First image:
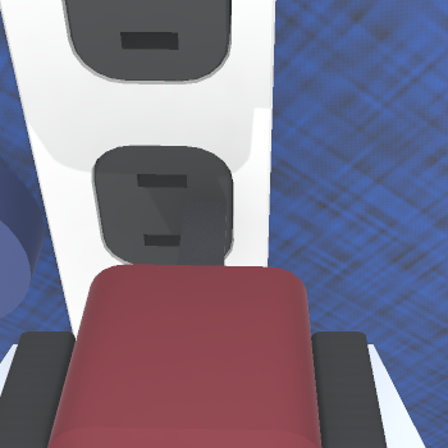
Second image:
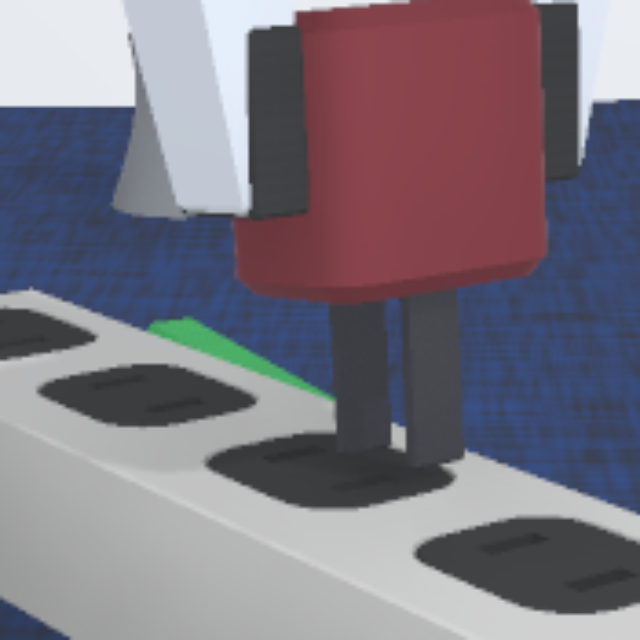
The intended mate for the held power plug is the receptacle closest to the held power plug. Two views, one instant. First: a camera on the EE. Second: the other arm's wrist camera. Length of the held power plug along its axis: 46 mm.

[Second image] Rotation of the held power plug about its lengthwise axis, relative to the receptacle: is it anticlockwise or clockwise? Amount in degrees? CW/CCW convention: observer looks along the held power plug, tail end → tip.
clockwise, 1°

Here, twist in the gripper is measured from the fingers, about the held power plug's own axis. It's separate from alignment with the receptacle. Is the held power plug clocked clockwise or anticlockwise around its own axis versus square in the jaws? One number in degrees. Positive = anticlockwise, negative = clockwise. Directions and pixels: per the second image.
-1

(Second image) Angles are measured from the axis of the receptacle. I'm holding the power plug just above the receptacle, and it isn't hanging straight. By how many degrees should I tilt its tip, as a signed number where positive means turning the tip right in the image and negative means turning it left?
-4°

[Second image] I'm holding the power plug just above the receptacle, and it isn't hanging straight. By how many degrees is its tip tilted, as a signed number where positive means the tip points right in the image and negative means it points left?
4°

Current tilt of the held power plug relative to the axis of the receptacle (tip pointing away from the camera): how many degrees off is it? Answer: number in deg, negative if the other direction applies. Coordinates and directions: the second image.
-6

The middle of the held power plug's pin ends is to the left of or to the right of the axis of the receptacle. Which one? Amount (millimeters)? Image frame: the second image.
right, 8 mm

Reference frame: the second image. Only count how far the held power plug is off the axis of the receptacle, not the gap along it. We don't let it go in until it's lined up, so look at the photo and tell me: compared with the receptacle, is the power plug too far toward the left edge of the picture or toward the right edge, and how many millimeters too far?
Toward the right edge, 8 mm
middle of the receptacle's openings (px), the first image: x=164, y=211
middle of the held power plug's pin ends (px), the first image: x=206, y=236
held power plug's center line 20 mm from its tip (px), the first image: x=199, y=332
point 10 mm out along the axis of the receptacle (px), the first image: x=157, y=260
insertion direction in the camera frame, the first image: [0.02, -0.61, 0.79]
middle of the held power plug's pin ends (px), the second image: x=399, y=457
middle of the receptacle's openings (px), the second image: x=328, y=468
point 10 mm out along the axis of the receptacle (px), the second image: x=328, y=376
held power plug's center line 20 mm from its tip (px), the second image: x=390, y=266
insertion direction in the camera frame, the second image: [0.03, 0.90, 0.43]
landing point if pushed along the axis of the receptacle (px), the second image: x=399, y=466
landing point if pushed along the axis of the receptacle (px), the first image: x=206, y=232
